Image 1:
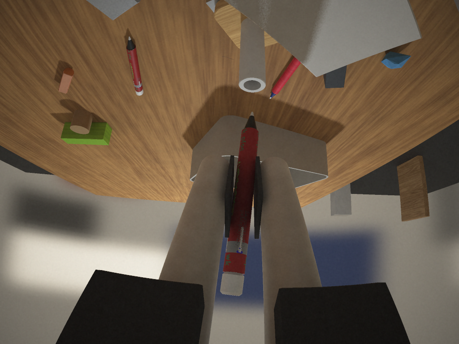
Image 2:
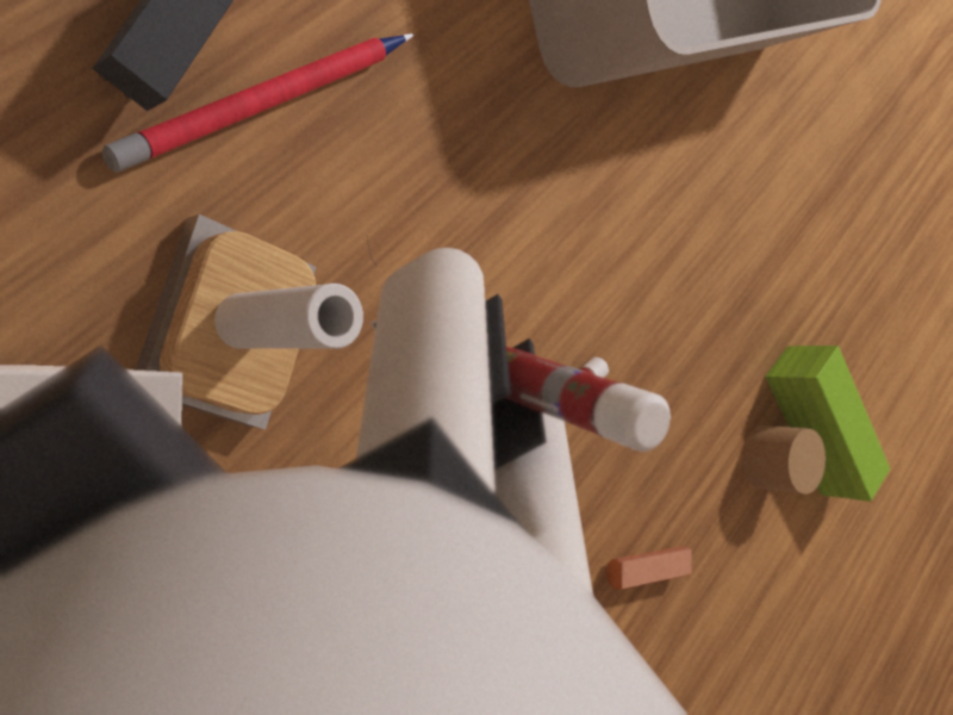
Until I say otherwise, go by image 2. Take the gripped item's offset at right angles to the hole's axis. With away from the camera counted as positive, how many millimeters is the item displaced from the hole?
-2.5 mm
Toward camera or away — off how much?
2.5 mm toward the camera.
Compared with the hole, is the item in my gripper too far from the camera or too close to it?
It's too close to the camera.
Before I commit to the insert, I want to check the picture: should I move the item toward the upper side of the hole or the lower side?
Move it toward the upper side in the picture.
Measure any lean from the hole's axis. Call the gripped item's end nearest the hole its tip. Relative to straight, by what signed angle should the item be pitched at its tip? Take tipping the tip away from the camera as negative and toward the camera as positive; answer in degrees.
+5.9°
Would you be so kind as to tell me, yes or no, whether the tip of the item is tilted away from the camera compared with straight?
Yes
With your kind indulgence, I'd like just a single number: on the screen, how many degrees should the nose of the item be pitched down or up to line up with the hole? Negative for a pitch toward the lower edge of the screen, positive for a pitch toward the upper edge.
-10.3°
